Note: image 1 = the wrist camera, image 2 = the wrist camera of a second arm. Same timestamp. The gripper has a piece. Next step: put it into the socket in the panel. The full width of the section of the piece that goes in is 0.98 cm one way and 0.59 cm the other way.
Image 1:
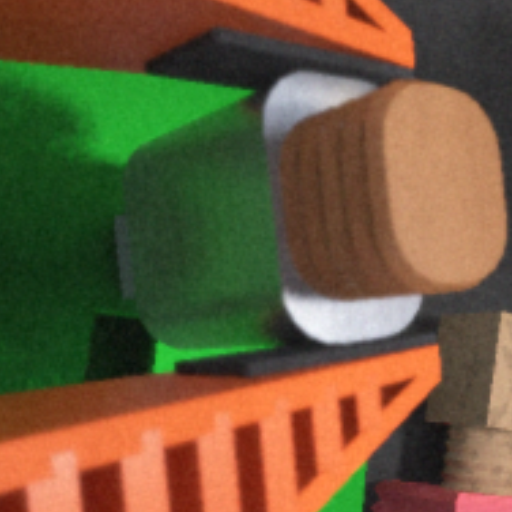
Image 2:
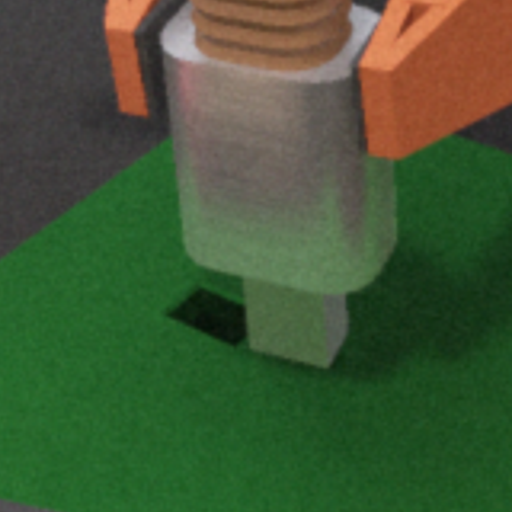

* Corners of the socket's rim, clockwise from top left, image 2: (165, 312), (200, 283), (269, 312), (234, 343)
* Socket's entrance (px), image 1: (121, 359)
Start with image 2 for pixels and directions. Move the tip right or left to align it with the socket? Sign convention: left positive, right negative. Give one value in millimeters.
9
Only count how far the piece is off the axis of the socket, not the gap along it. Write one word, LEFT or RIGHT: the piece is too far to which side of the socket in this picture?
RIGHT
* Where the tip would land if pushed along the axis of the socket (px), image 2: (299, 351)
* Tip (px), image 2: (299, 342)
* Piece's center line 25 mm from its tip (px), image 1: (248, 232)
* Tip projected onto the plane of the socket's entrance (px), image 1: (138, 258)
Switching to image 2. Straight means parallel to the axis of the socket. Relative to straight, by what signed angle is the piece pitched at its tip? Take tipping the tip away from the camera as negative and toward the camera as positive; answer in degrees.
-2°
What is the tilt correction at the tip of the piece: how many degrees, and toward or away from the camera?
2° toward the camera
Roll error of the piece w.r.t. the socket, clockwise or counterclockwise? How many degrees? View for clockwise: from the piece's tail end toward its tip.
13° counterclockwise
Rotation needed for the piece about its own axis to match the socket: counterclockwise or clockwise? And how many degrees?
13° clockwise
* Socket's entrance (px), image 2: (217, 312)
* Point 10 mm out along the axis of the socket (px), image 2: (210, 244)
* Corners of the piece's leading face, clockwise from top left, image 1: (113, 220), (161, 219), (169, 293), (122, 297)
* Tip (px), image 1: (142, 257)
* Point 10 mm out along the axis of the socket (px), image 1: (154, 359)
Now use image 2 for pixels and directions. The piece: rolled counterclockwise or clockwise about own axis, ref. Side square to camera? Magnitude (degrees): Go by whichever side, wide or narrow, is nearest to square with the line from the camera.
26° clockwise
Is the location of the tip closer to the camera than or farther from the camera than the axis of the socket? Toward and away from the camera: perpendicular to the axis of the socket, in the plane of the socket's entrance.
Closer
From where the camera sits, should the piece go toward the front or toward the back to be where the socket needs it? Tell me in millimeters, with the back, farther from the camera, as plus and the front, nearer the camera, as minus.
+8 mm
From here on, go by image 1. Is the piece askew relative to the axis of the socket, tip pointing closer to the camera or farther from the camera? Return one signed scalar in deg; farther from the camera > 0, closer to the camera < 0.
-2
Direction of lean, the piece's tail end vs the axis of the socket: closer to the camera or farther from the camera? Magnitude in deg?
2° farther
